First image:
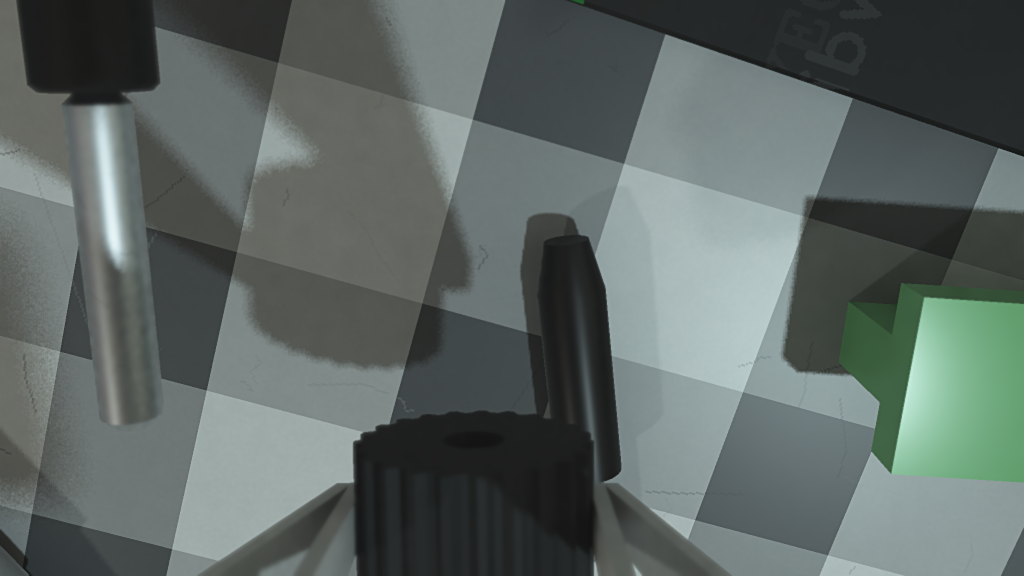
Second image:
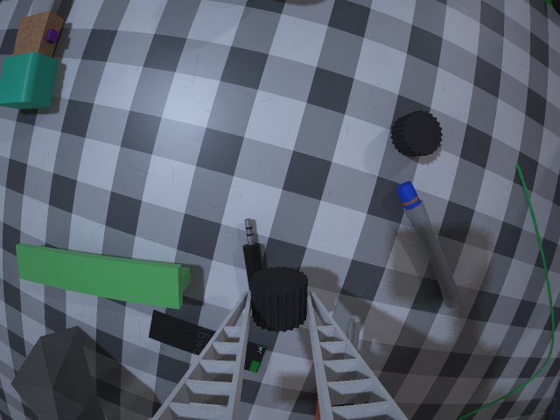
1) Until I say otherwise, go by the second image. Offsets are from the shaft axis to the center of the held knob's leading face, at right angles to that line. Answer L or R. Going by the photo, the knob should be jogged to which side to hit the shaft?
R
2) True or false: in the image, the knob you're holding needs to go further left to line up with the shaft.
False
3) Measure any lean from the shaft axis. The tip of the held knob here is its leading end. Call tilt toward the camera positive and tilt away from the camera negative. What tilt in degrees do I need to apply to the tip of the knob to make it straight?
+8.1°
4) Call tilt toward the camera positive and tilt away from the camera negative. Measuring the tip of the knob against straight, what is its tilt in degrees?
-8.1°
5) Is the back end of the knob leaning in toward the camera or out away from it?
toward
